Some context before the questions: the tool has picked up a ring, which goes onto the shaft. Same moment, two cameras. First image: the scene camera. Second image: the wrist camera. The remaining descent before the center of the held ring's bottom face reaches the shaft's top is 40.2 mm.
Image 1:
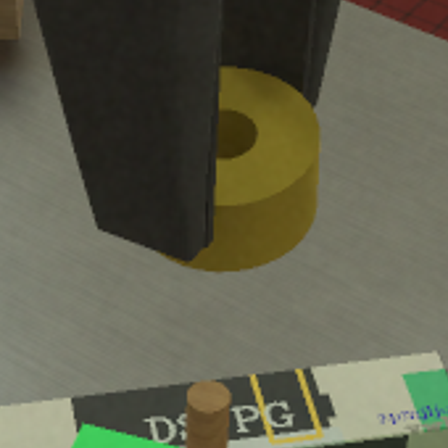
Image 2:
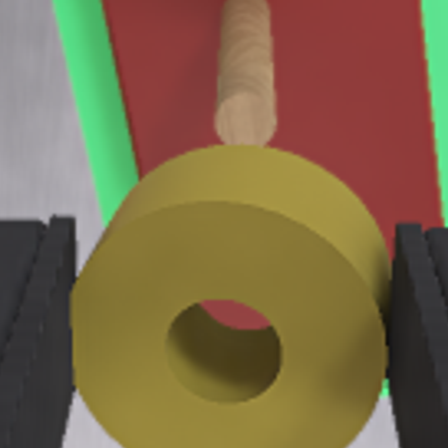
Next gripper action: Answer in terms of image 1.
Swing the ring's tail end 3.3° to the right and 6.9° further from the camera, pivoting on its leading end. Shift the ring 1.0 mm to the left. Then push it straight on.
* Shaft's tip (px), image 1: (208, 396)
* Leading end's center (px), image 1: (224, 203)
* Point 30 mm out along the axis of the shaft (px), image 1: (214, 255)
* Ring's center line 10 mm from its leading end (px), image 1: (222, 151)
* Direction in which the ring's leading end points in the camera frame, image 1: [0.03, 0.55, 0.83]
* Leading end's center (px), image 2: (245, 282)
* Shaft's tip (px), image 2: (245, 122)
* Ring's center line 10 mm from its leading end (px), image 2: (228, 334)
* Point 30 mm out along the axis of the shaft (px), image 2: (245, 225)
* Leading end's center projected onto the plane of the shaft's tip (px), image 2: (245, 131)
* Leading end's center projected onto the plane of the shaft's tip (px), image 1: (214, 398)
